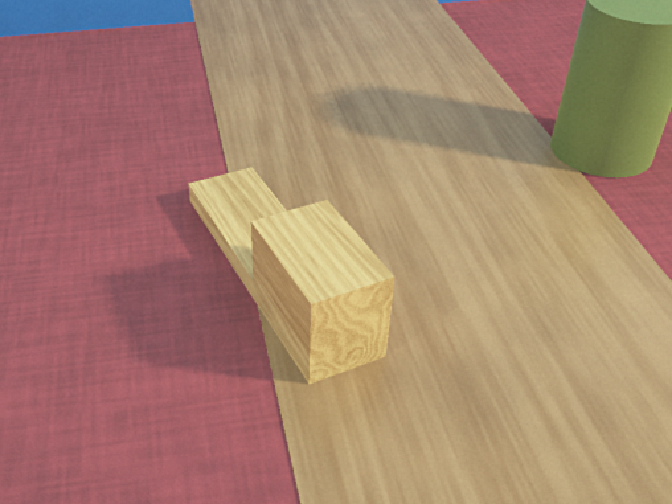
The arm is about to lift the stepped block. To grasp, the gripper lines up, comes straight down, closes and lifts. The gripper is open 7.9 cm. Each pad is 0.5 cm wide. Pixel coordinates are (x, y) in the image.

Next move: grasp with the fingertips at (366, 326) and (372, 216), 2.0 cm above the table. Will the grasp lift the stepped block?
No
